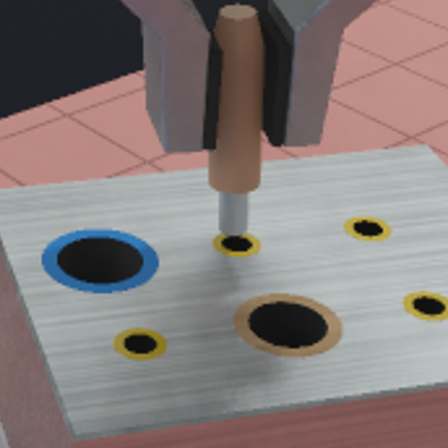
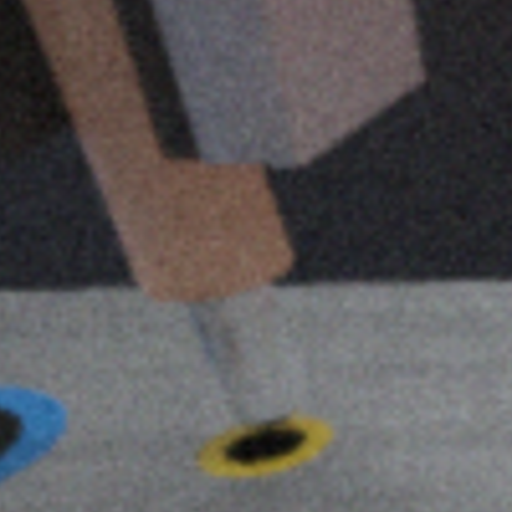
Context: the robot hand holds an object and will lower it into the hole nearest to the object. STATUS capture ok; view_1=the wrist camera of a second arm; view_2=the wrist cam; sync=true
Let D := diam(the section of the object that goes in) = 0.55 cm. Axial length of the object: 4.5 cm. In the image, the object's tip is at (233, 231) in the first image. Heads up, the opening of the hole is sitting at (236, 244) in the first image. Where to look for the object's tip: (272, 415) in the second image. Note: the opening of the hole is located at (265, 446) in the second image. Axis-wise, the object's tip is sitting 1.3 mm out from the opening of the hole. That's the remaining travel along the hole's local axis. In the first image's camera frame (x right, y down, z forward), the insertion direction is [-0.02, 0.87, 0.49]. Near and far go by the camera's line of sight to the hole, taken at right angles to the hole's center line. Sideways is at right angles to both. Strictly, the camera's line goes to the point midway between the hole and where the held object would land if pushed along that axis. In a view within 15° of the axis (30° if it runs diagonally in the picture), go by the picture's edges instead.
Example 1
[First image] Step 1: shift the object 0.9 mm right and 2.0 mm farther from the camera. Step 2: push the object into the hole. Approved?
Not yet. That move goes the wrong way. Swing the object's upper end 3.1° right, pivoting on its tip. Move the object 0.9 mm right and 2.0 mm closer to the camera. Then push it straight in.
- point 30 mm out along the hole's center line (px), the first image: (249, 100)
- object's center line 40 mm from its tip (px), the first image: (237, 36)
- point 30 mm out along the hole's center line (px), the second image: (127, 27)
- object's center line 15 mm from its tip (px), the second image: (198, 219)
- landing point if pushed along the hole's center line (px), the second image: (277, 431)
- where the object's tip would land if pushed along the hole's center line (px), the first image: (232, 237)
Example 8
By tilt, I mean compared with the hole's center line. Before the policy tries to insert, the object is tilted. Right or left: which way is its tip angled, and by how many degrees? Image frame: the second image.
Right, 2.4 degrees
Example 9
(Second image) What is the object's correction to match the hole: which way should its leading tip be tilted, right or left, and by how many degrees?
Left, 2.4 degrees
